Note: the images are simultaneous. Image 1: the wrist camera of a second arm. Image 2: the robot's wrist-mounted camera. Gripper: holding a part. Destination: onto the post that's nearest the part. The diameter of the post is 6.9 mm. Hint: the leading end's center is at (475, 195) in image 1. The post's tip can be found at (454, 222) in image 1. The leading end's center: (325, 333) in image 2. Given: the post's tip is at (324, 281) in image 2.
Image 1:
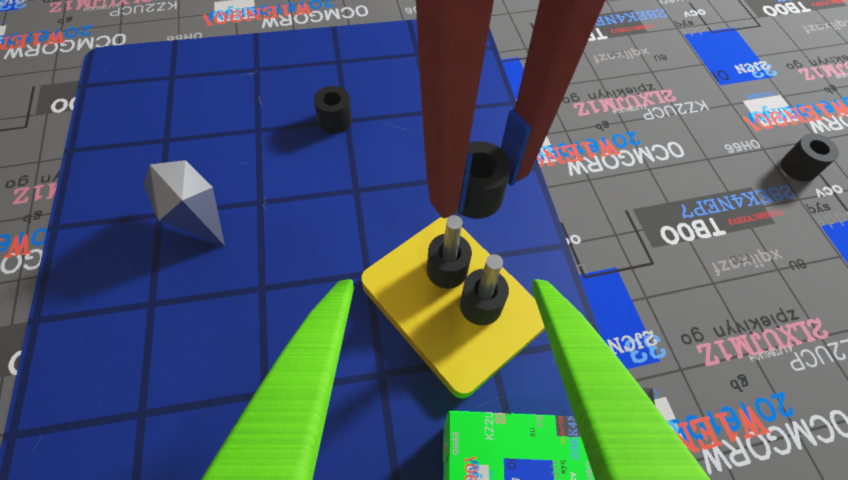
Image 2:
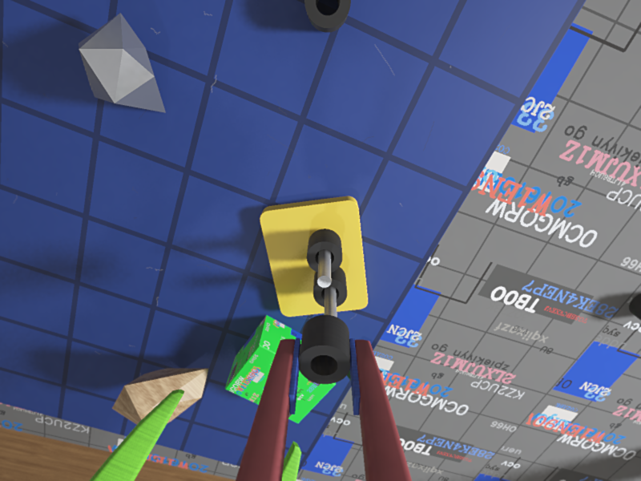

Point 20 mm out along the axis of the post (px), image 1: (458, 194)
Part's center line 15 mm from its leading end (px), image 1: (479, 171)
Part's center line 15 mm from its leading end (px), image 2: (324, 358)
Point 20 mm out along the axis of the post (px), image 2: (324, 305)
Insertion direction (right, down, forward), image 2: [0.02, -0.42, 0.91]
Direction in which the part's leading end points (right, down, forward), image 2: [0.05, -0.44, 0.90]
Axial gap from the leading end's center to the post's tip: 28.9 mm
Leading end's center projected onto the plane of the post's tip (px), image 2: (326, 295)
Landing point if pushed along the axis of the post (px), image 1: (467, 235)
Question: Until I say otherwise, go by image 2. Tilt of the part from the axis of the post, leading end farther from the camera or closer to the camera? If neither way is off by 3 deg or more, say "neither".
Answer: neither
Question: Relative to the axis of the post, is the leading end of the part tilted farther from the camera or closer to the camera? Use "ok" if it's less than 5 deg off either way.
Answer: ok
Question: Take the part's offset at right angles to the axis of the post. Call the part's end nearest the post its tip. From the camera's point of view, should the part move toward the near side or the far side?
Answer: Toward the near side.
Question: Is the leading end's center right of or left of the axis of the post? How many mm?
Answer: Right, 0.9 mm
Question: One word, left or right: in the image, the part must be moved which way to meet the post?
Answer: left
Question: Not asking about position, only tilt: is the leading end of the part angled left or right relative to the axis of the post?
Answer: Right
